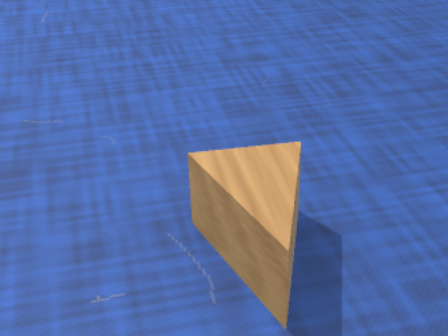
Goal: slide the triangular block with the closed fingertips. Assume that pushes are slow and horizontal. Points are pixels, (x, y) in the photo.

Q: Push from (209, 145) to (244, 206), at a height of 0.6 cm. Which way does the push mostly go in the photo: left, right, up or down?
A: down

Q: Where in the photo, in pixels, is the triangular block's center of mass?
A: (257, 214)

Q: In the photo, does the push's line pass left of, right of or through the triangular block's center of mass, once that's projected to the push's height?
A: Through it

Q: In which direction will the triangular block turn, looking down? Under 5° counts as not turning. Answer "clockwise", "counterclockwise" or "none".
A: none
